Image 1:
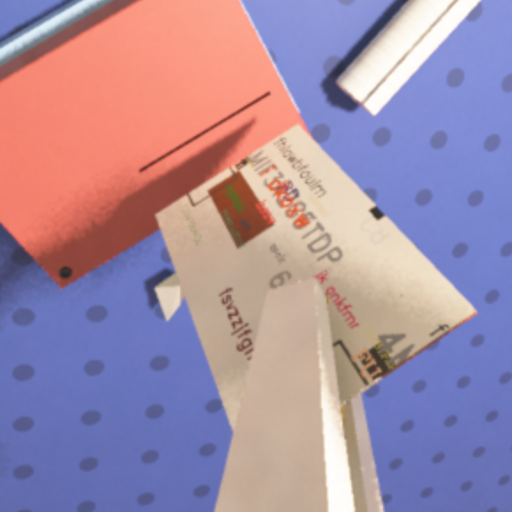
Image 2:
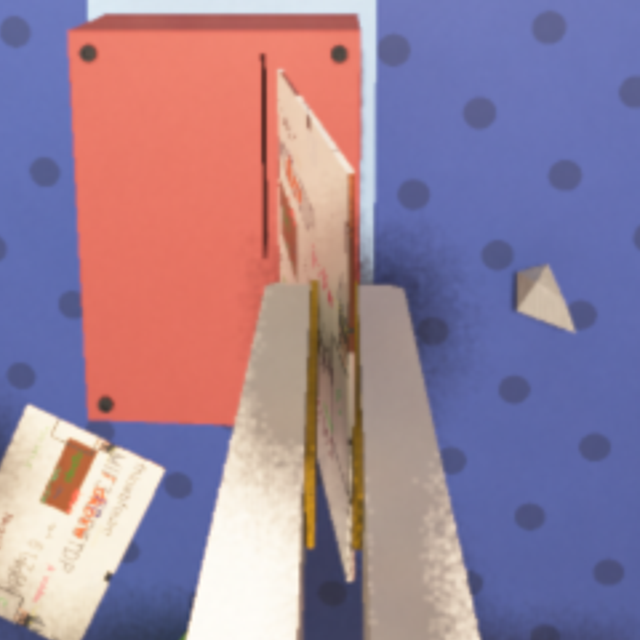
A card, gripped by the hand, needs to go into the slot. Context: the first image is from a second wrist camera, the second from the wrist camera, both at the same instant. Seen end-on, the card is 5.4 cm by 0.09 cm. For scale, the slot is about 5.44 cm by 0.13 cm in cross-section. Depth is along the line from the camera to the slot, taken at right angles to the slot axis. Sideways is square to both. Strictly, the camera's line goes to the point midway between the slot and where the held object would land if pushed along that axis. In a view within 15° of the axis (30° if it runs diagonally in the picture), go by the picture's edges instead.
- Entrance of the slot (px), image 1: (205,131)
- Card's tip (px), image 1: (227,169)
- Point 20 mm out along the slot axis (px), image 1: (214,152)
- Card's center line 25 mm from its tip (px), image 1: (255,213)
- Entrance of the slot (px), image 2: (264,158)
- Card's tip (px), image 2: (280,186)
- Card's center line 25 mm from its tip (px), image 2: (293,222)
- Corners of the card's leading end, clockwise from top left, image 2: (277,74), (281,74), (283,294), (279,294)
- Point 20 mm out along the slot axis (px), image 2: (257,184)
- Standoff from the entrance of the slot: 23.8 mm
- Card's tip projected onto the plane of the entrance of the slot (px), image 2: (286,155)
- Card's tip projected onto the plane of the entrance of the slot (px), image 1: (214,142)
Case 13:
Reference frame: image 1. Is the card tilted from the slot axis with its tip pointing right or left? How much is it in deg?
3° left
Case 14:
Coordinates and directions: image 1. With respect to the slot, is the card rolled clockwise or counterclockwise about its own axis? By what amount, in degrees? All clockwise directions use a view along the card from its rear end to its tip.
0°
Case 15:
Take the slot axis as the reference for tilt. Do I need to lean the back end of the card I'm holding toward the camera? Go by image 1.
Yes.
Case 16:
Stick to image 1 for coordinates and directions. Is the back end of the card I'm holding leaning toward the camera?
No.
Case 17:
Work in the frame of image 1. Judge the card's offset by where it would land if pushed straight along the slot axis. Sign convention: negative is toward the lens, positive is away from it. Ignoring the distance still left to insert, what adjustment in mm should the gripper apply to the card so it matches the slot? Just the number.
-5.5
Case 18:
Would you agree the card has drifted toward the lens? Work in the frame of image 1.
No
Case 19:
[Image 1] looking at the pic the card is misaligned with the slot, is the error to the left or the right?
to the right
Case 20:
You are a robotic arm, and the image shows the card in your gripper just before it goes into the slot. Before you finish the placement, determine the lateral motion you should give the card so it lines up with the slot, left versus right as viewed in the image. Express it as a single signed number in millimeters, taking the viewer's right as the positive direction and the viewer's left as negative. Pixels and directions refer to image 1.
-1.5 mm
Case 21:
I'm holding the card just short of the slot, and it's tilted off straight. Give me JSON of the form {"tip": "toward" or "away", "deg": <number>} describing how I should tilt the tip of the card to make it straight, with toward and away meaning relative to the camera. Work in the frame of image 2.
{"tip": "toward", "deg": 5}
